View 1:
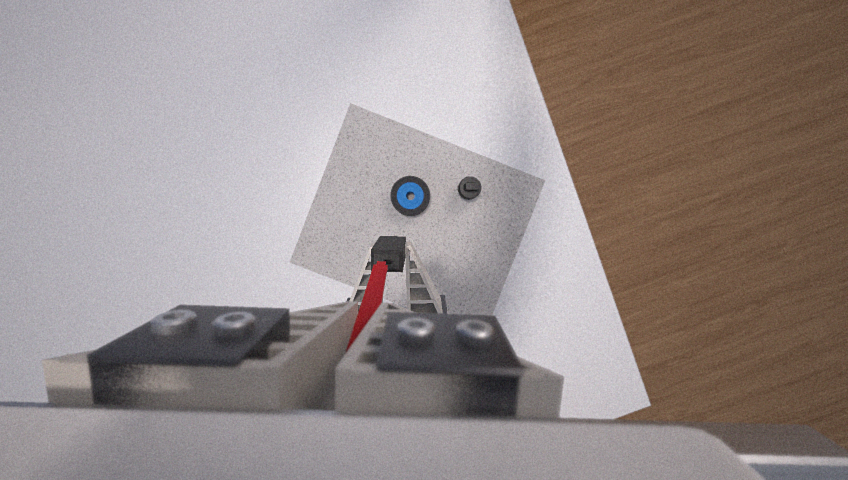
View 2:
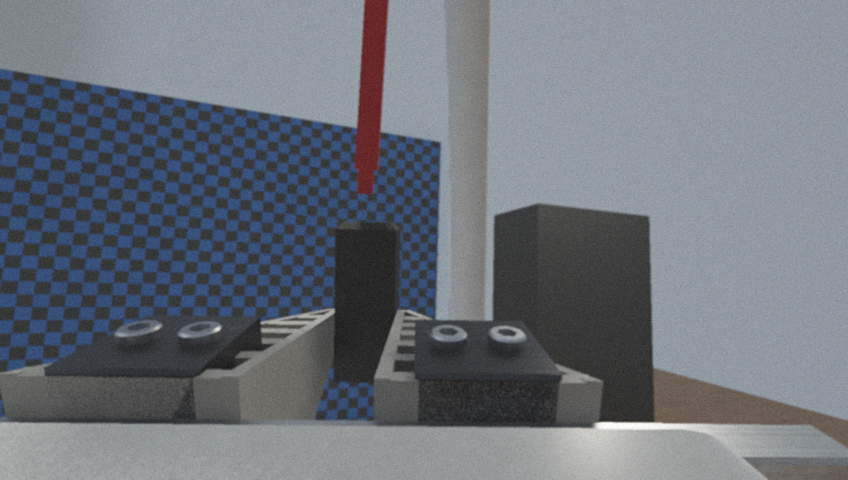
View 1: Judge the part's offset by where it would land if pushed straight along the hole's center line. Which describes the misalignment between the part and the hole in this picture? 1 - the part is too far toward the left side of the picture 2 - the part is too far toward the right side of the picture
1
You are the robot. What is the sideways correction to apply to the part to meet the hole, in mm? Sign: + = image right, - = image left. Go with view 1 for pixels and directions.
+2 mm
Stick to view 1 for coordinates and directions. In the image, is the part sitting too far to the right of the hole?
No
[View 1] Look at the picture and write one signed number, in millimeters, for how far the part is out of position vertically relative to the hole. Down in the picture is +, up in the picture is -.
-1 mm
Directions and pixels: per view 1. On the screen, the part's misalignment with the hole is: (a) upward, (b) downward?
(a) upward
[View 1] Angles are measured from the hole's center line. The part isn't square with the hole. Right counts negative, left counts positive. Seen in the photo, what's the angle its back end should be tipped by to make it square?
3°
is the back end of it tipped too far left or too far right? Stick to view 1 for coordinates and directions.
right
